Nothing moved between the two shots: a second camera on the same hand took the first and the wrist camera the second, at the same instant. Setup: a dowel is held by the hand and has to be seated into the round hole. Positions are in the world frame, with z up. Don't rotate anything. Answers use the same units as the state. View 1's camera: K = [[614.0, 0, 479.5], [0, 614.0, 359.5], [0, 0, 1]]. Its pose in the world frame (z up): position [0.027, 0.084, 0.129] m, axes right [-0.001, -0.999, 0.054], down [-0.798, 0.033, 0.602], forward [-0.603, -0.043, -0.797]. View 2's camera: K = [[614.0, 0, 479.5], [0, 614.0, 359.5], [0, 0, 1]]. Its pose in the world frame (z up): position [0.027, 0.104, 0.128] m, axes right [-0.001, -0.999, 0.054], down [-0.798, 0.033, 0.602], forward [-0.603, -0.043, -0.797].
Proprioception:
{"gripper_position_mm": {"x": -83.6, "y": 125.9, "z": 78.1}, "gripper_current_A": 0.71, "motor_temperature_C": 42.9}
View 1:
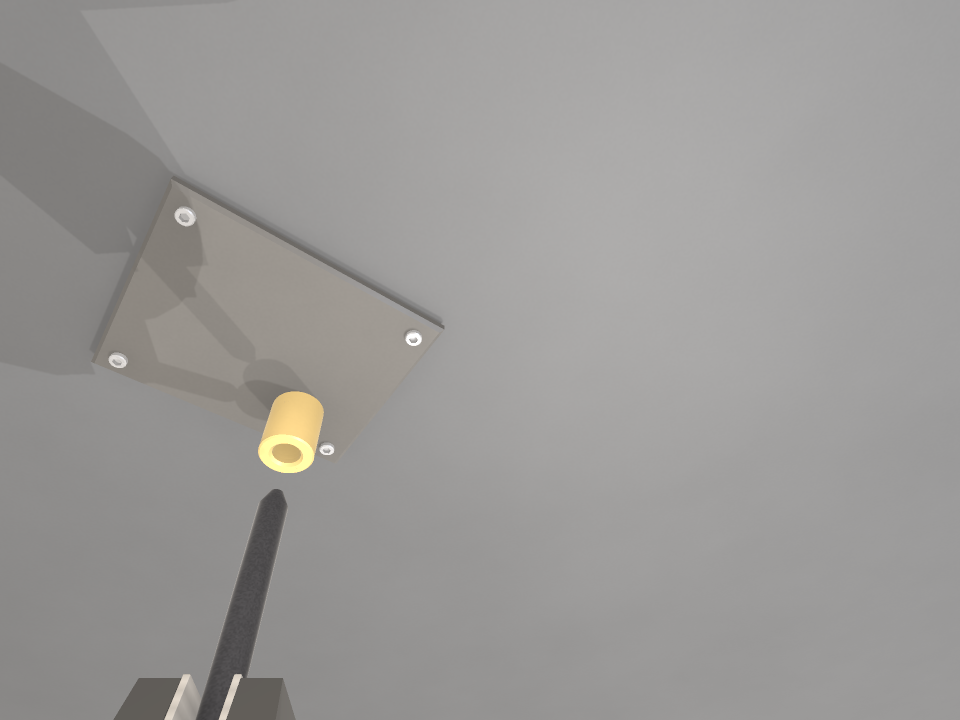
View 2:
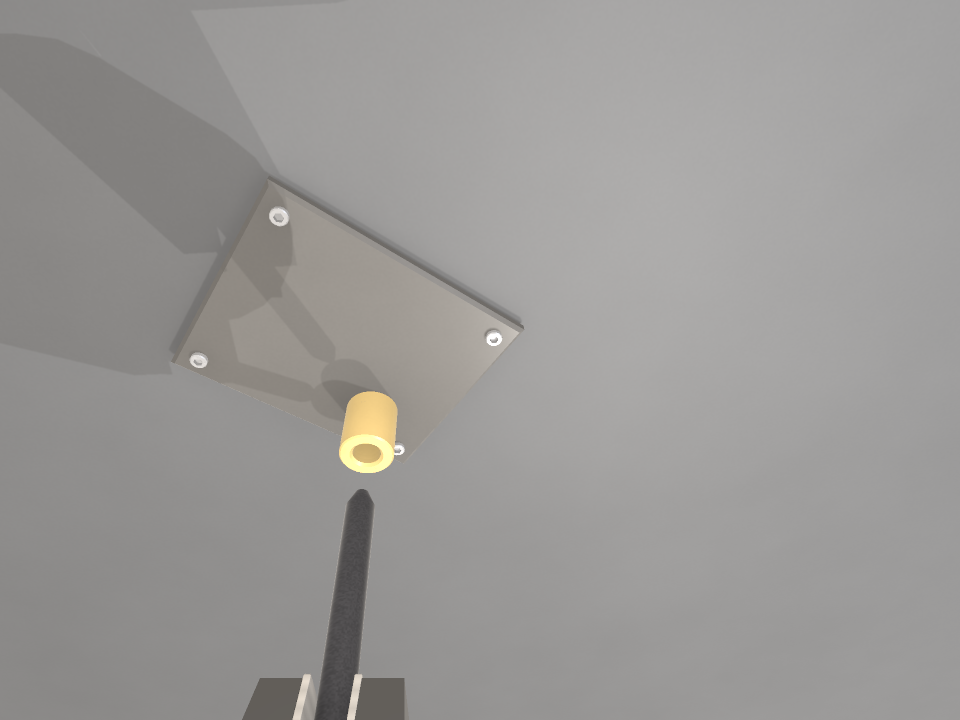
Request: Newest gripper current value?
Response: 0.71 A
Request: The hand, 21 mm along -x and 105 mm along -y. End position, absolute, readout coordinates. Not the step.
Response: {"x": -104.6, "y": 20.9, "z": 78.1}
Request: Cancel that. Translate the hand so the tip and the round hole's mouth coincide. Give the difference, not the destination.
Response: {"x": 0.8, "y": 0.0, "z": -11.5}
